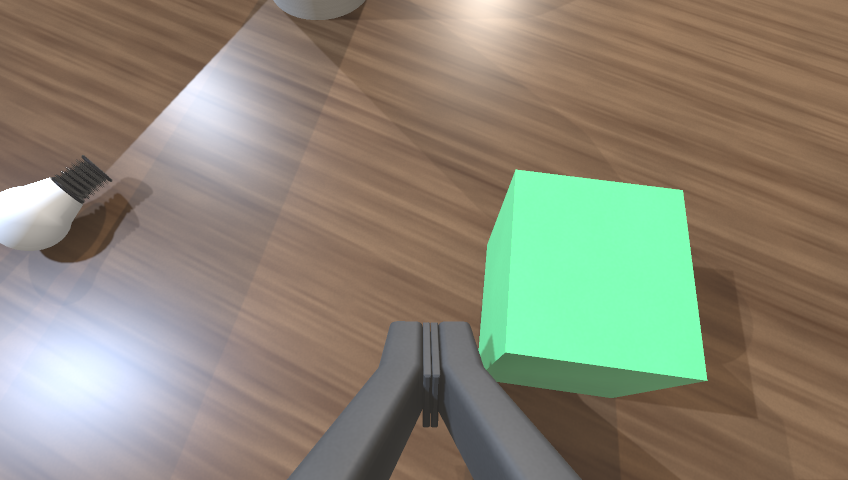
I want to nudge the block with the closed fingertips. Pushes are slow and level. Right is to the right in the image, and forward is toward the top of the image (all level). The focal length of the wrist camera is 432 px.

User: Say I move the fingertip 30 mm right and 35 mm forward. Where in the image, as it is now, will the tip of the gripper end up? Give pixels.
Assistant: [520, 237]

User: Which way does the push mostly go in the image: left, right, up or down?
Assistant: up

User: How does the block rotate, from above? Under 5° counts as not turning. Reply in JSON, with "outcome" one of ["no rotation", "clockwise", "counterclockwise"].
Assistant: {"outcome": "clockwise"}

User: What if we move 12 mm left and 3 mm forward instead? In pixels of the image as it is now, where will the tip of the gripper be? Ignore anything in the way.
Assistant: [387, 335]
